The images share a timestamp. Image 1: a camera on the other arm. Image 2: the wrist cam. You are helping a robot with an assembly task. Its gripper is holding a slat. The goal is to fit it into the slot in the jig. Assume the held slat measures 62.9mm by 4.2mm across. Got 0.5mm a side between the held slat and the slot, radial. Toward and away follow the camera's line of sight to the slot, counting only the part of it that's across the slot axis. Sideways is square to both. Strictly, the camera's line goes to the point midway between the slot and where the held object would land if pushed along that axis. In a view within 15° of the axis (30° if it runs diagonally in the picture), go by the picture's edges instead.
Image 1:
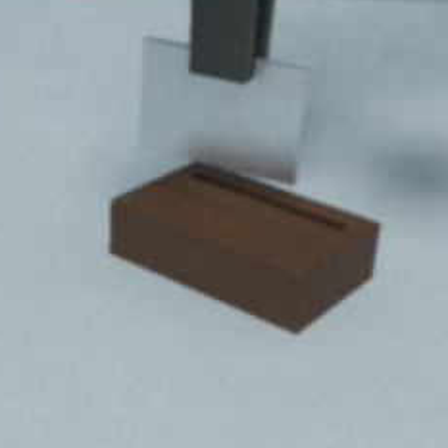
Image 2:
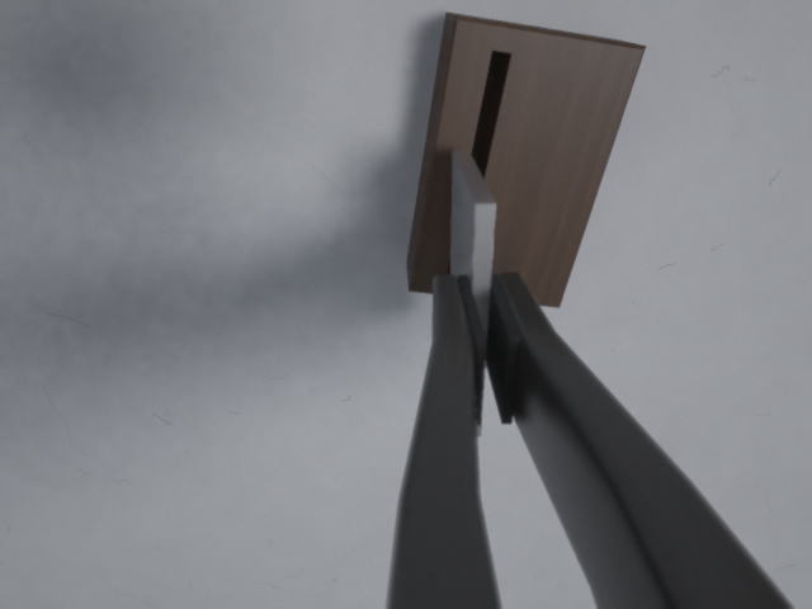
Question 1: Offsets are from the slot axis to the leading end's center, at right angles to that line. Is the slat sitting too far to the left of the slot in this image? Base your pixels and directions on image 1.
Yes

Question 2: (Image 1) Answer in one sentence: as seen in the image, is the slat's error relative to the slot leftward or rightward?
Its error is leftward.

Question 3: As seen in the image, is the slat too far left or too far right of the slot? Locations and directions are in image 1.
Too far left

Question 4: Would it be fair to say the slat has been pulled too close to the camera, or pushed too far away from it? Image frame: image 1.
pushed

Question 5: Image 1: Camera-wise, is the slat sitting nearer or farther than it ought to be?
farther

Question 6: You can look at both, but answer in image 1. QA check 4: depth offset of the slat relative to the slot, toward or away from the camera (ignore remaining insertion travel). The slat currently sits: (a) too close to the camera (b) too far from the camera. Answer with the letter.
b

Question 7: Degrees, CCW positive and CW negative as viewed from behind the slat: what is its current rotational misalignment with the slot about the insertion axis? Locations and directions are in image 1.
9°
